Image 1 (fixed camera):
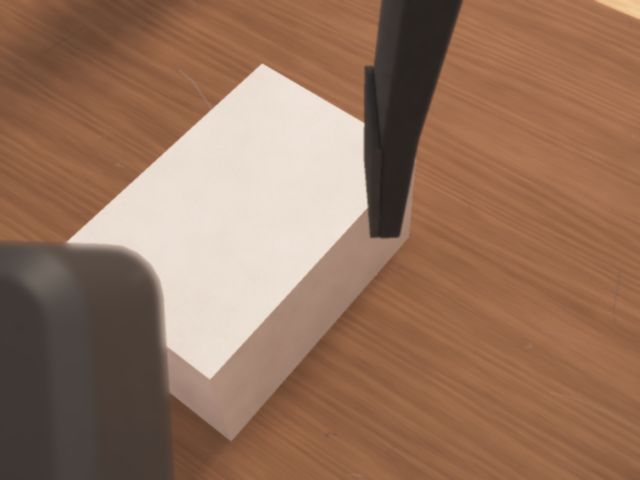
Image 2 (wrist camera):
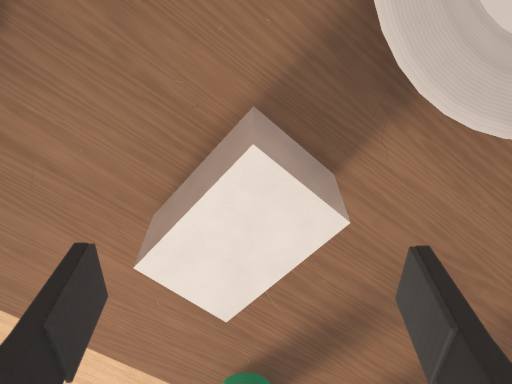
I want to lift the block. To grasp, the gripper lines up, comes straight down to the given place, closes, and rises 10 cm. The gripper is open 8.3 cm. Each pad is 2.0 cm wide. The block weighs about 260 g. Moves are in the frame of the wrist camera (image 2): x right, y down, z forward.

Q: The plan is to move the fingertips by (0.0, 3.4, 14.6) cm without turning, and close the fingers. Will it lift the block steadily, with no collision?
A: No
